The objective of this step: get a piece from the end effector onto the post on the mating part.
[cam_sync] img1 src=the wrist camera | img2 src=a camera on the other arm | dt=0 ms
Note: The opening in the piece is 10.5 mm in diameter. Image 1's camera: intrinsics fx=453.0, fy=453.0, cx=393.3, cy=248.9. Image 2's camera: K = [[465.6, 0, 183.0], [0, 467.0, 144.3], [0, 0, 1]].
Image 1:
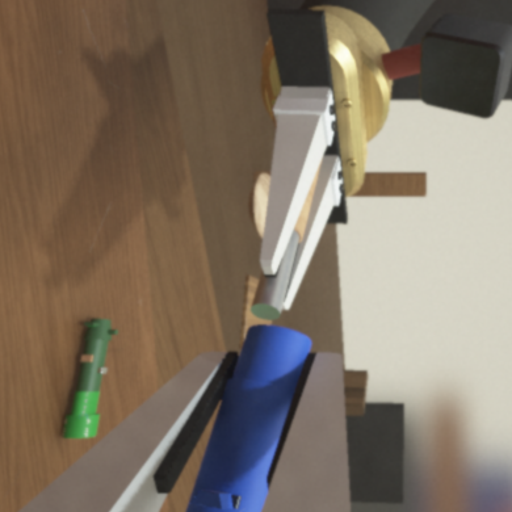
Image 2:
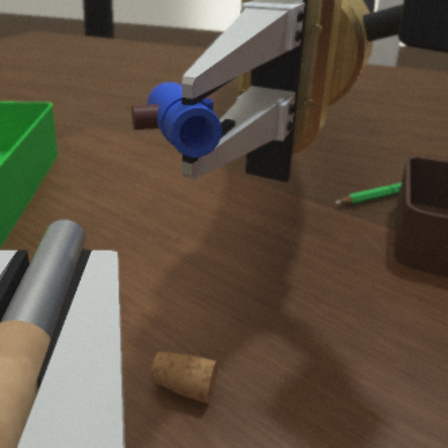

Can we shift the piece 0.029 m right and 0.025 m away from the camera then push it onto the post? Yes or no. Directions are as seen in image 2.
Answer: No. That move goes the wrong way. Tilt the piece's rear end 11° right and 9° toward the camera, pivoting on its leading end. Move the piece 0.029 m left and 0.025 m away from the camera. Then push it straight on.
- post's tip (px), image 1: [265, 312]
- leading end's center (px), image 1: [280, 335]
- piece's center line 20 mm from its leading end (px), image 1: [256, 421]
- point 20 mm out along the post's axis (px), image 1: [250, 366]
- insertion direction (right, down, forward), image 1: [0.05, -0.76, 0.65]
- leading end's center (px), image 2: [196, 132]
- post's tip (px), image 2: [65, 236]
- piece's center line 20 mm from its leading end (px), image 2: [182, 118]
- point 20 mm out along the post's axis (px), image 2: [81, 199]
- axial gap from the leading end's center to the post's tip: 0.028 m
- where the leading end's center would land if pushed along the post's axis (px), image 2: [200, 173]
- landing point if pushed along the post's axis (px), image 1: [301, 248]
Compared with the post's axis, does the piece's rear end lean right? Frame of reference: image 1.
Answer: no
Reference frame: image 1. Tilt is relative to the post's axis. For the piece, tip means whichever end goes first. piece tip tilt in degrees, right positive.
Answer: 2
